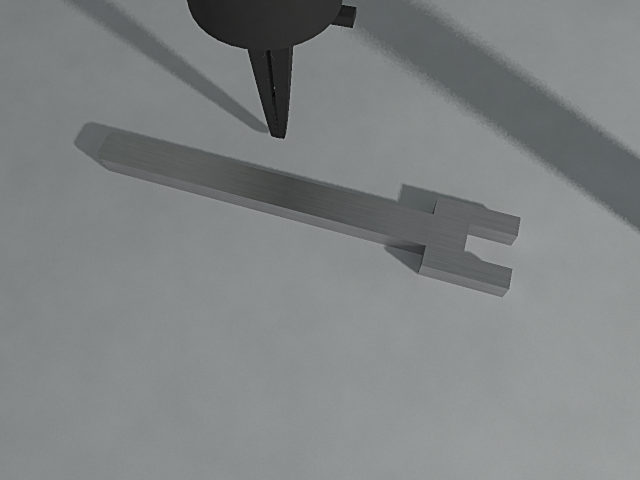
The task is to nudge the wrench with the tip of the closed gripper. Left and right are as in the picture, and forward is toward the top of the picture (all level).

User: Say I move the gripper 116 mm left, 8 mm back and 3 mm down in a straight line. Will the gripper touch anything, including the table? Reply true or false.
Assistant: true
